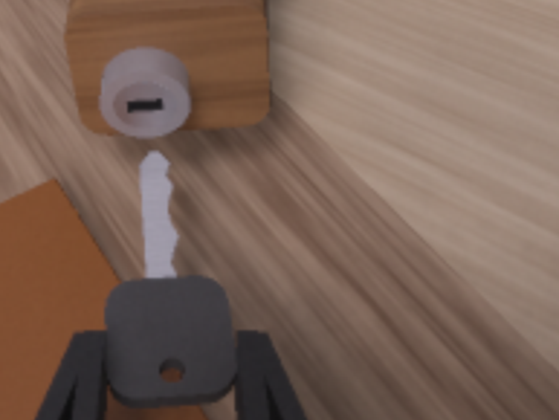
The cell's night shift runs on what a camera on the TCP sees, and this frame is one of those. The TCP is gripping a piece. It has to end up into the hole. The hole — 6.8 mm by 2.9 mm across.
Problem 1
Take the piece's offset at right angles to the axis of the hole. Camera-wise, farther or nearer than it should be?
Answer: Farther
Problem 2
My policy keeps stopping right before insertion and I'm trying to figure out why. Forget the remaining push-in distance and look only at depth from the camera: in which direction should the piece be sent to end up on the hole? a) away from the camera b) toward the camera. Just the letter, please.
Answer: b
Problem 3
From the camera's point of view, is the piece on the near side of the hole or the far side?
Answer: The far side.
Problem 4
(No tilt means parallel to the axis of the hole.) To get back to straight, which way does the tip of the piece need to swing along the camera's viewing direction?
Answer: Away from the camera
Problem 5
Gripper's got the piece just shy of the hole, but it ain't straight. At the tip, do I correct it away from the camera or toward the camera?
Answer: Away
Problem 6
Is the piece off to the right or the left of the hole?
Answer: It's off to the right.
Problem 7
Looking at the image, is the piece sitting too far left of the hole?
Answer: No
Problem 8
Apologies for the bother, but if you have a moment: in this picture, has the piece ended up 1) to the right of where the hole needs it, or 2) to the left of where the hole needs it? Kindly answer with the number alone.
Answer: 1
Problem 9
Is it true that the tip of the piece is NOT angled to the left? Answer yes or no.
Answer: no
